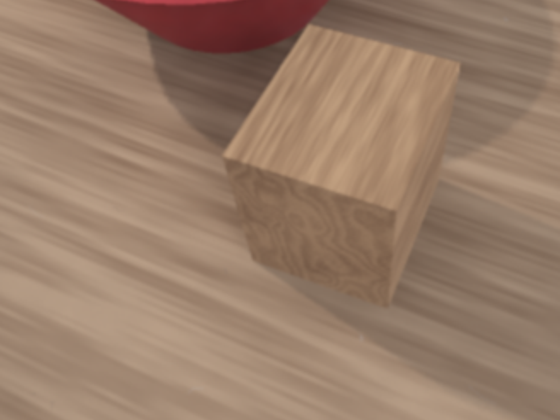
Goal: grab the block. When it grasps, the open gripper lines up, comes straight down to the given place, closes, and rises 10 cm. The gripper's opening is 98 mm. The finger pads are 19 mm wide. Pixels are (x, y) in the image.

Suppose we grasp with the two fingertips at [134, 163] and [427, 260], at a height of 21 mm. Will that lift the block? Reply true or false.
true
